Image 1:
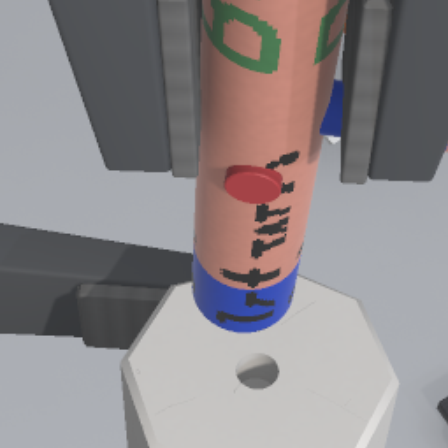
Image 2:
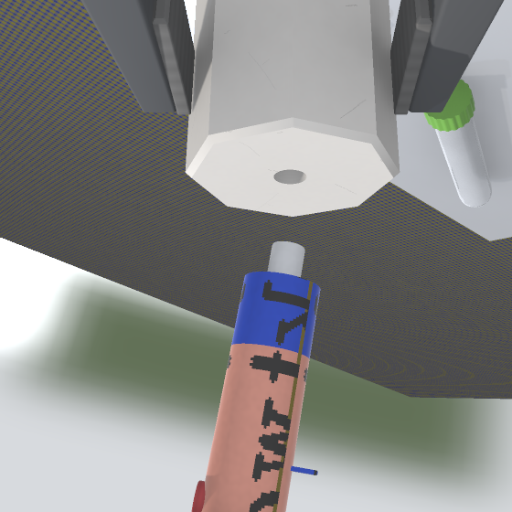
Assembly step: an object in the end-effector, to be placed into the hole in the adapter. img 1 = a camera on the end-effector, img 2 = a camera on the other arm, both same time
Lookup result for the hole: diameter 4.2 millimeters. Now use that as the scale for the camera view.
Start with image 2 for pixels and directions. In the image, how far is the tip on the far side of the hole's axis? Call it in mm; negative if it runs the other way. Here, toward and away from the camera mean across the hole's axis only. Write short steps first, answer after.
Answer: Image 2: tip at (288, 246), hole at (290, 177)
Image 1: tip at (240, 309), hole at (257, 370)
Let g be the gap along the axis, d the offset away from image 2's camera, and s the offset to the right in image 2
s ≈ -0.1 mm
In image 2 it looks 8.2 mm out along the axis: 0.9 g + 0.44 d = 8.2
In image 1 it looks -1.9 mm across the axis (right is positive): 1.0 d + 0.01 s = -1.9
Solving: g = 10.0 mm, d = -1.9 mm
So: -1.9

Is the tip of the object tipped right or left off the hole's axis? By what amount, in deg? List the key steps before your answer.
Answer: Tip at (288, 246)
20 mm back along its center line: (258, 420)
If it were straight, that would be at (288, 422)
The difference has a component of 30.3 px left
At about 9.33 px/mm, that's 30.3 / 9.33 = 3.2 mm
Its tail end leans asin(3.2 / 20) = 9° that way, so its tip points right
So: 9 deg right

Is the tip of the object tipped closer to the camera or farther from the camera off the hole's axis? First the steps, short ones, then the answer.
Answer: If it were straight, the object would be seen about 70° from end-on
It's seen about 72° from end-on
Its tail end leans 72 - 70 = 2° farther from the camera, so its tip points closer to the camera
So: Closer

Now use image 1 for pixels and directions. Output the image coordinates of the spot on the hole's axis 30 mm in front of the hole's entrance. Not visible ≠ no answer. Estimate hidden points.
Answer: (271, 158)

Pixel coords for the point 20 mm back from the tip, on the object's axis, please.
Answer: (253, 193)

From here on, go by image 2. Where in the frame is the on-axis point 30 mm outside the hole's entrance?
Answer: (289, 425)

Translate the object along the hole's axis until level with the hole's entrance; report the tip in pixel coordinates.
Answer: (289, 170)

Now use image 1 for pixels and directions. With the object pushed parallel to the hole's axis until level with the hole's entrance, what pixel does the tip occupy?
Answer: (237, 370)

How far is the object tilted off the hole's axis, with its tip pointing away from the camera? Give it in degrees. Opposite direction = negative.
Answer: 9

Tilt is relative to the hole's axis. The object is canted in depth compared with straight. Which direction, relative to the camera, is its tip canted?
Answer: Away from the camera

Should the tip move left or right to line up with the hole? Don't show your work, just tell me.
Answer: Right
